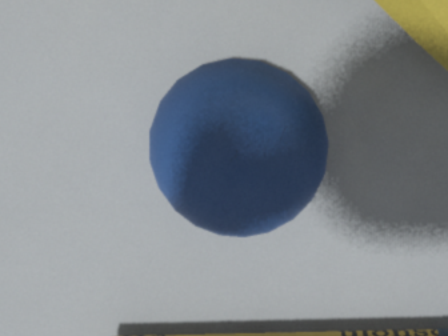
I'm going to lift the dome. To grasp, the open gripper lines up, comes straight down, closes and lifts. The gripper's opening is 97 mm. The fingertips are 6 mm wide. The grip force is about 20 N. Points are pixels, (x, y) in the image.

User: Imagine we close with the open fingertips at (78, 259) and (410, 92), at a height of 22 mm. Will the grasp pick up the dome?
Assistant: No.
